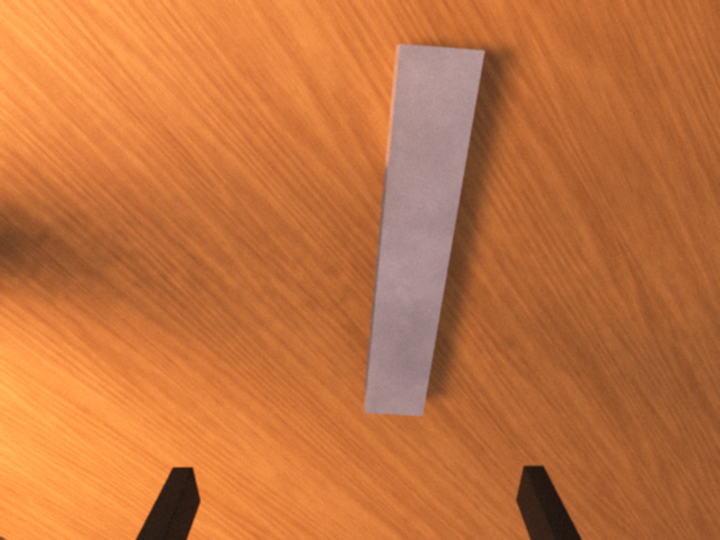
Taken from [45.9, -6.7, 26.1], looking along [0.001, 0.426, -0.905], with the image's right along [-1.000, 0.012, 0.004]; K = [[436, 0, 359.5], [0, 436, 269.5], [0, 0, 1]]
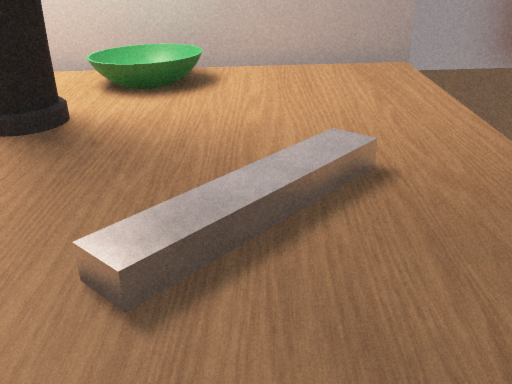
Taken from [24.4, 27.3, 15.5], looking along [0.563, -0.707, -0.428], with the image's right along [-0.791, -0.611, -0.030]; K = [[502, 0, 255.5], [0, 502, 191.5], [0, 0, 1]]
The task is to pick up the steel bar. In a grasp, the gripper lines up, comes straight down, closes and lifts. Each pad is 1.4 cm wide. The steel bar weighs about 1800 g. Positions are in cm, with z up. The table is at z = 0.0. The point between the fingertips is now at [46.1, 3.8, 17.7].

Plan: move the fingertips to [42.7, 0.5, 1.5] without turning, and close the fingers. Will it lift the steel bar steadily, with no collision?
No
